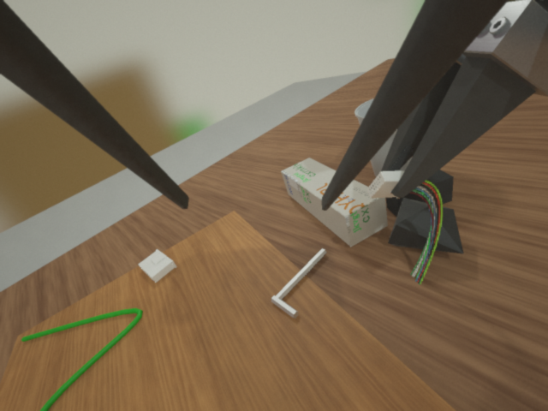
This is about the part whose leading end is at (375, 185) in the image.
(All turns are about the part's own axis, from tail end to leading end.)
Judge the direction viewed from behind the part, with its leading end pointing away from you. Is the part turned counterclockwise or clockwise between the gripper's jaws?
Counterclockwise
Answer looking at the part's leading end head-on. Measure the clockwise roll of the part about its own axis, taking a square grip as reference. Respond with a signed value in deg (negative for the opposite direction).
28
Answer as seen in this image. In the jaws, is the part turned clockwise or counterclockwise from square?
Clockwise
